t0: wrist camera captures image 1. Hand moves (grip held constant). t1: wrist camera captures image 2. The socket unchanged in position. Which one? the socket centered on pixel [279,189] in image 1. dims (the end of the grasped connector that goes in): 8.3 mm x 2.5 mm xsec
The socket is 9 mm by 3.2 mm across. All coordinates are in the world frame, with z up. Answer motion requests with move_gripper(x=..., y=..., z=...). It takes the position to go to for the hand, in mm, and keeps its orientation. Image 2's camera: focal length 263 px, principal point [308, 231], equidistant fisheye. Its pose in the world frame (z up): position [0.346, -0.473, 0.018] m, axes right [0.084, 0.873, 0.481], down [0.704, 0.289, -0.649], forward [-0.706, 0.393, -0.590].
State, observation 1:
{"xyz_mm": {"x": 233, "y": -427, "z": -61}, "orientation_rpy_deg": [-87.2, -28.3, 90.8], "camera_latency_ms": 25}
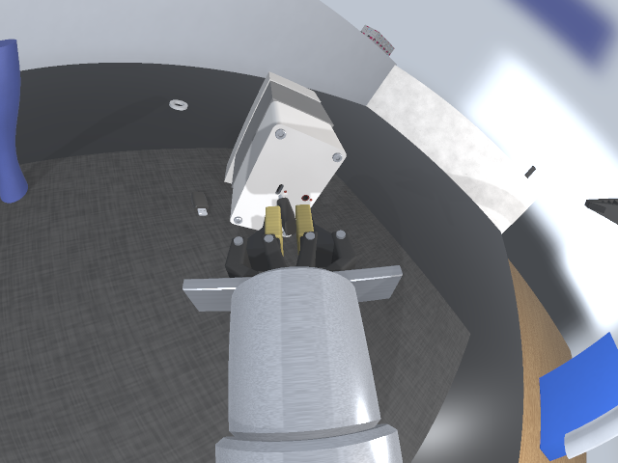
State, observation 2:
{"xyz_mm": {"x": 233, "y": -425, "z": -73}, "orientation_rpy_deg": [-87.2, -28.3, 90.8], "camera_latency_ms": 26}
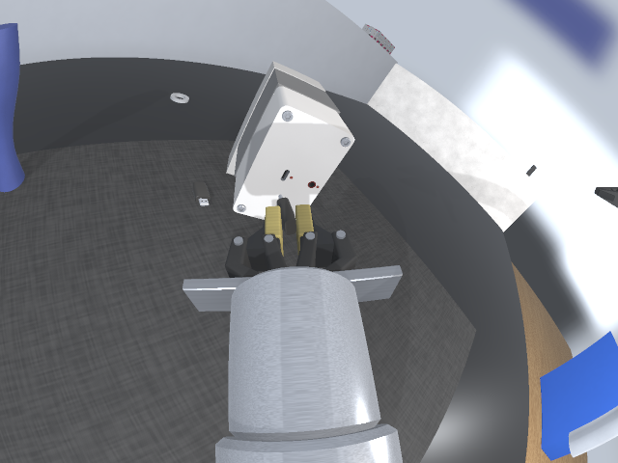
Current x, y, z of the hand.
{"x": 233, "y": -425, "z": -73}
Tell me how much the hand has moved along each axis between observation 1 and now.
{"x": 0, "y": 2, "z": -12}
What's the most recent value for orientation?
[-87.2, -28.3, 90.8]
